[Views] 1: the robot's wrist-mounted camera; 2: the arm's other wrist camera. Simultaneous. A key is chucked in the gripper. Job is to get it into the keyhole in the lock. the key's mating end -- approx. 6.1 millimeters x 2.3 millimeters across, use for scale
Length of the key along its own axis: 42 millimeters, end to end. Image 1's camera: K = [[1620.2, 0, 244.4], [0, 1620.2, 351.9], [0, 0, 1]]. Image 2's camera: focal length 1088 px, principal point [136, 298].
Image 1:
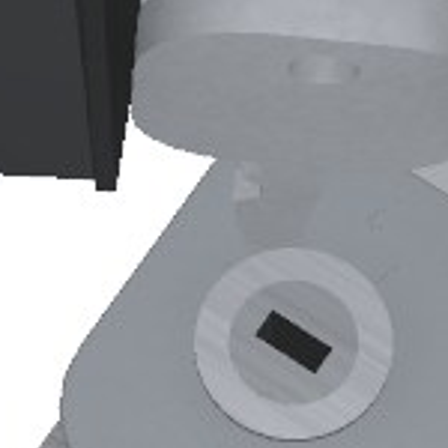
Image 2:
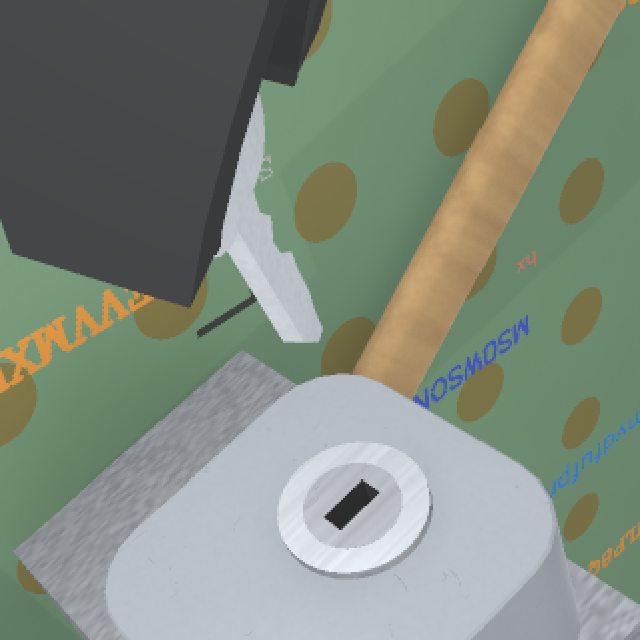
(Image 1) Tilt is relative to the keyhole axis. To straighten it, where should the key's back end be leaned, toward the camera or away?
It should be leaned away from the camera.
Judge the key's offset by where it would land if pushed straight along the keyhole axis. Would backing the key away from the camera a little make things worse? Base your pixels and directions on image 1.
Yes
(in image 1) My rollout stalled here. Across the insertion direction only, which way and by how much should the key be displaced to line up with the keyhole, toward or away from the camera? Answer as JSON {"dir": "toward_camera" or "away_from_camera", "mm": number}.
{"dir": "toward_camera", "mm": 1.4}
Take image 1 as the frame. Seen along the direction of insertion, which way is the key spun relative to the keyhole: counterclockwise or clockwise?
It's spun counterclockwise.
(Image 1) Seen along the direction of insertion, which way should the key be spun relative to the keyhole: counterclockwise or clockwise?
It should be spun clockwise.
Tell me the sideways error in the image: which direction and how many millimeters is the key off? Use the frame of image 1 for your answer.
Left, 3.5 mm
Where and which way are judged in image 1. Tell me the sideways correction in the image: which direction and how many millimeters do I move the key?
Right, 3.5 mm
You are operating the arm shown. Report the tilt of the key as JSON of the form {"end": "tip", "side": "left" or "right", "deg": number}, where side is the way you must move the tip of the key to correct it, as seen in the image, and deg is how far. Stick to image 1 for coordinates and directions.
{"end": "tip", "side": "right", "deg": 5.7}
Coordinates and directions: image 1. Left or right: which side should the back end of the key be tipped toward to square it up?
Left
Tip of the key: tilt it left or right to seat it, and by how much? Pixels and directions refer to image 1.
Right by 5.7°
